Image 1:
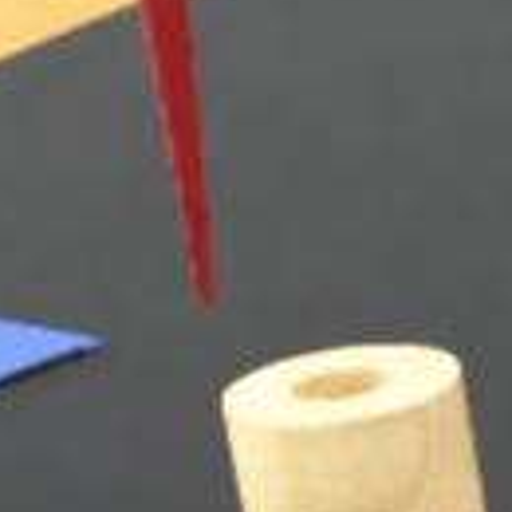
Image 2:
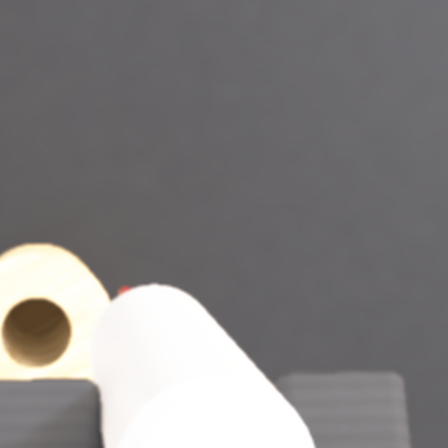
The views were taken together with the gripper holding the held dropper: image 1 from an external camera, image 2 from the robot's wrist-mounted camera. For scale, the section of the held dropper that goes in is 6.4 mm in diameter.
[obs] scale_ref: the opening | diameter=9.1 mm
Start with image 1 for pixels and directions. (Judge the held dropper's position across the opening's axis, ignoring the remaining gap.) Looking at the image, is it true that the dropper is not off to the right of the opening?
Yes

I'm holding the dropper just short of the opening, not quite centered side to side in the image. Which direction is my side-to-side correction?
Rightward.

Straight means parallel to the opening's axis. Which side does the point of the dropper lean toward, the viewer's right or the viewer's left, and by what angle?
The viewer's left, 3°

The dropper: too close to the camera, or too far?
Too far
